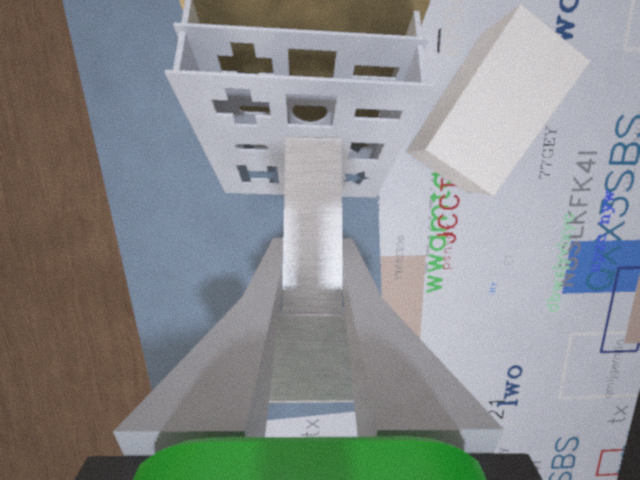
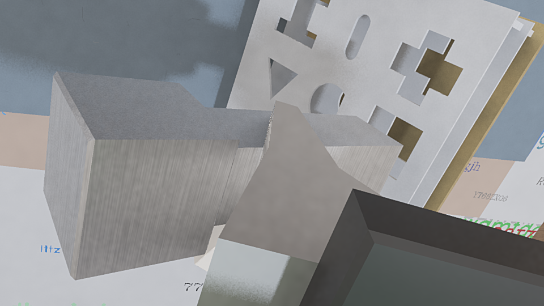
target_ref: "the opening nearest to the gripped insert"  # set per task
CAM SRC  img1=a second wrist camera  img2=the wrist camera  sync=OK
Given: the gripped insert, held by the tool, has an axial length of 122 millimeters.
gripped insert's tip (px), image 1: (313, 147)
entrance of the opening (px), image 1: (310, 112)
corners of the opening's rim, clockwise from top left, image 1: (285, 93), (337, 95), (332, 128), (287, 126)
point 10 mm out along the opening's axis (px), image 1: (310, 127)
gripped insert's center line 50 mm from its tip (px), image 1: (312, 241)
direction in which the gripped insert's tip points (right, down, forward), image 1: [0.00, -0.99, 0.13]
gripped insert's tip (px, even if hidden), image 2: (367, 157)
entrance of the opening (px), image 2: (385, 142)
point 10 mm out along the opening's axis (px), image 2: (375, 143)
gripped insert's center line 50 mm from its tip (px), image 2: (279, 161)
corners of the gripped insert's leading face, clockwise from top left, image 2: (358, 118), (402, 146), (376, 198), (337, 167)
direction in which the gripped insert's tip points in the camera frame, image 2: [0.78, -0.02, 0.63]
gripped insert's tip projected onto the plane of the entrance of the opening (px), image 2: (394, 151)
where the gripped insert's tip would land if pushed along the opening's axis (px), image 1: (314, 104)
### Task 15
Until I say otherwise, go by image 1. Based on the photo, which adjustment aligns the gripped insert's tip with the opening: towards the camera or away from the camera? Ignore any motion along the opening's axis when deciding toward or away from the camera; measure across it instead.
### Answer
away
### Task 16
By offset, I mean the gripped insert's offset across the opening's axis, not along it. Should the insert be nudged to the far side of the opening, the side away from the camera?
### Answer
Yes
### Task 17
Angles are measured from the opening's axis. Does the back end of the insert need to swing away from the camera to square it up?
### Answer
No
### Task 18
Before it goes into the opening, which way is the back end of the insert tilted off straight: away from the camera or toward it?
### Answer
The back end is tilted 10.1° away from the camera.
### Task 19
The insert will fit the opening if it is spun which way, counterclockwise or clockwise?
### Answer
clockwise
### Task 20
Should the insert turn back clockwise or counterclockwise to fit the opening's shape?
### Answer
clockwise
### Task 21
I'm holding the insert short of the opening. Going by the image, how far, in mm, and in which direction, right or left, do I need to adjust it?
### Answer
1.8 mm, left
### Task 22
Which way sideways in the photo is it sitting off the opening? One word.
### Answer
right
